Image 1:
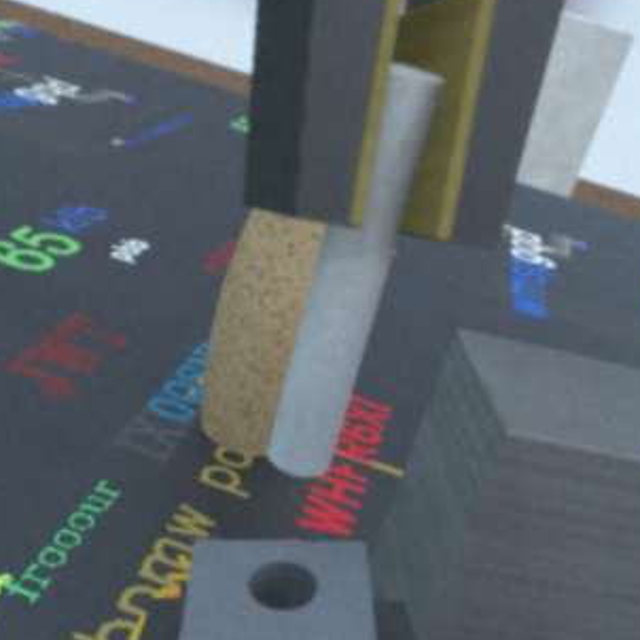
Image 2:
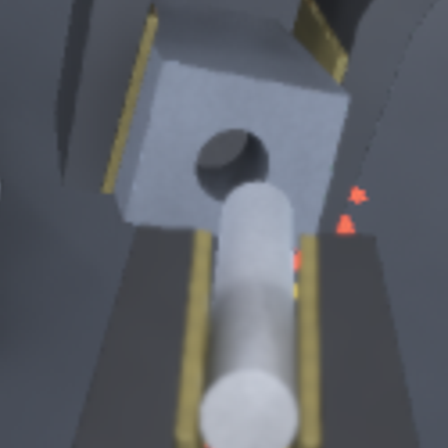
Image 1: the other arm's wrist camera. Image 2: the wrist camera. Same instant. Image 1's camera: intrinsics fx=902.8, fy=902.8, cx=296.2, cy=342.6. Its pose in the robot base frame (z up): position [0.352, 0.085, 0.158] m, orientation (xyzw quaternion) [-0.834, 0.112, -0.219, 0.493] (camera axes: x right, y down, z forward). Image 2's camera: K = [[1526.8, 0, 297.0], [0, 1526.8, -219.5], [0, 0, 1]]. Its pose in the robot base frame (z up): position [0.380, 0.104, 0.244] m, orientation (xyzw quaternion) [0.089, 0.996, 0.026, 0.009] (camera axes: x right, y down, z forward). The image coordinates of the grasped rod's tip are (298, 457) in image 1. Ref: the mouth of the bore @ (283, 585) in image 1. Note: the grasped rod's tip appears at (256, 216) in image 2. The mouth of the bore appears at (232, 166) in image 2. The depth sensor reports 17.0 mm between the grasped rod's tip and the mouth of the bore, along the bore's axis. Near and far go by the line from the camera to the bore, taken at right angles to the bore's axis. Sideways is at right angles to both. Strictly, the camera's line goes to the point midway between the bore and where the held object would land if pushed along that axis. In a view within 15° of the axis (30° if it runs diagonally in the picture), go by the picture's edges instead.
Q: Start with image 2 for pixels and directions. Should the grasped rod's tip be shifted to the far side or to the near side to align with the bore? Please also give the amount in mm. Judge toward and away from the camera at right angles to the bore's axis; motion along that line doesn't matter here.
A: far side, 1 mm
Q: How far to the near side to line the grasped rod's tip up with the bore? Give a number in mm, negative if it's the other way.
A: -1
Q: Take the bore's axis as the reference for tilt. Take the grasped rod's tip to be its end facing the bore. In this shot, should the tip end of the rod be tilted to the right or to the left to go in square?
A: It should be tilted to the left.
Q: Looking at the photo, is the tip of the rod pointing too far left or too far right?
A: It's pointing too far right.
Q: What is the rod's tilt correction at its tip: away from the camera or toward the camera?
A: The tip needs 7° toward the camera.
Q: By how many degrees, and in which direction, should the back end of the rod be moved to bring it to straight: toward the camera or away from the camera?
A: 7°, away from the camera
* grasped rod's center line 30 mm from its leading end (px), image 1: (381, 160)
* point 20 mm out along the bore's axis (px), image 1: (286, 427)
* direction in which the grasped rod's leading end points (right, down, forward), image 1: [-0.23, 0.88, 0.42]
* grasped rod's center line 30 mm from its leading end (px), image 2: (250, 366)
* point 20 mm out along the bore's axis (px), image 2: (274, 238)
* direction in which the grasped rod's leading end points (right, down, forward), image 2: [-0.01, -0.06, 1.00]
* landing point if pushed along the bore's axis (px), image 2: (222, 156)
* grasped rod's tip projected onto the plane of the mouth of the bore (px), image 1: (294, 590)
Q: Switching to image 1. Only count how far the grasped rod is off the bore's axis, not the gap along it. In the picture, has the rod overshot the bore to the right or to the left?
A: It has overshot to the right.
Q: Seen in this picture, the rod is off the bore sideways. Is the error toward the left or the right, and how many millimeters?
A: Toward the right, 1 mm
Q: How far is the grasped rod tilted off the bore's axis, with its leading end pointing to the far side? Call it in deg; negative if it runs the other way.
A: -2
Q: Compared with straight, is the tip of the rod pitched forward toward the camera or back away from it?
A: The tip is pitched forward toward the camera.
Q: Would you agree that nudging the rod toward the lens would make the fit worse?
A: Yes
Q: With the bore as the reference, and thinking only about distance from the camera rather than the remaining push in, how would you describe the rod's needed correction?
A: Further from the camera
